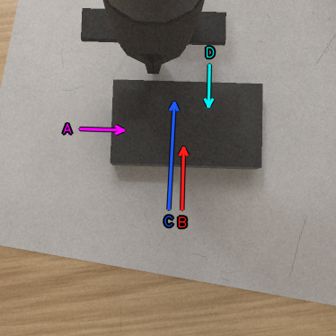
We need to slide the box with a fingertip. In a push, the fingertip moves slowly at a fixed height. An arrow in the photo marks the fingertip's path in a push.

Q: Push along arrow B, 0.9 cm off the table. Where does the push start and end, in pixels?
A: From (182, 209) to (183, 147)

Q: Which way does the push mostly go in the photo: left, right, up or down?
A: up

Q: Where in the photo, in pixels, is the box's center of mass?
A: (186, 125)

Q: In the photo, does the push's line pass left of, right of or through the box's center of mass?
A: Through it

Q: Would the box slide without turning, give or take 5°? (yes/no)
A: yes
